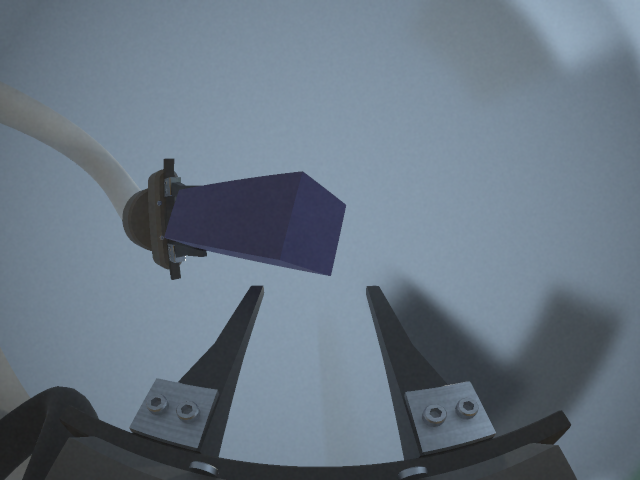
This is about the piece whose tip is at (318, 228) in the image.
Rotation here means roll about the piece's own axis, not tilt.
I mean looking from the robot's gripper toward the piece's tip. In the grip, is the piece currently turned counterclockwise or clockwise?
Counterclockwise

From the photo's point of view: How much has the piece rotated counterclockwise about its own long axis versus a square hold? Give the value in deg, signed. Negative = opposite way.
-23
